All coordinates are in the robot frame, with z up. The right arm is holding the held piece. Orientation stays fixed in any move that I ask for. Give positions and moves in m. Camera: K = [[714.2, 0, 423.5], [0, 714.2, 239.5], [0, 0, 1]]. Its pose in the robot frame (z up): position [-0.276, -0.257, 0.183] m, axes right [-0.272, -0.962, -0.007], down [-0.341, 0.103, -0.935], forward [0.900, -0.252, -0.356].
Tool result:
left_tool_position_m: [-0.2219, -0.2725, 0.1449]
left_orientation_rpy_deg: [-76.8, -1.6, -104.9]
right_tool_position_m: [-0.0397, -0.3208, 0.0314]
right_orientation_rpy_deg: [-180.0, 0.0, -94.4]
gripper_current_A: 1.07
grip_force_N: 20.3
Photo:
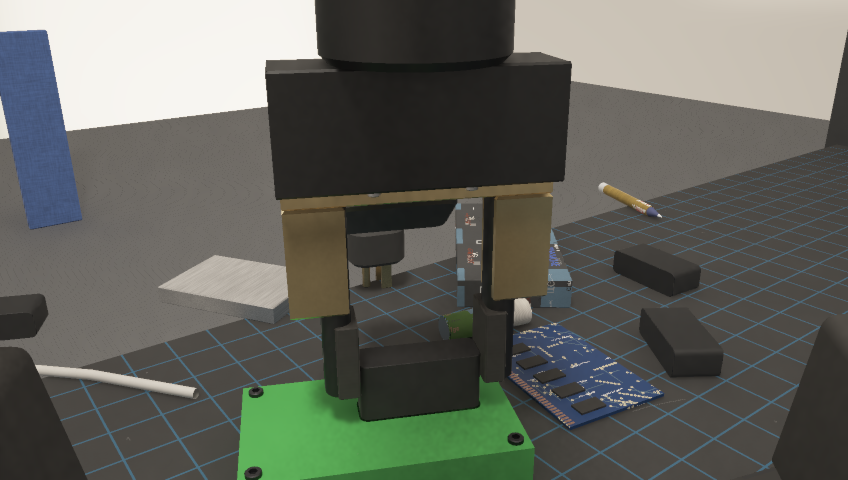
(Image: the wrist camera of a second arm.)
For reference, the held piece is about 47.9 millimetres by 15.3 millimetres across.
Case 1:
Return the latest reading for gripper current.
1.07 A

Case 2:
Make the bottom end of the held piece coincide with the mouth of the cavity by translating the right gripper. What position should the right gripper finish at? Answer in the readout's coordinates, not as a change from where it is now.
[-0.0397, -0.3208, 0.0312]
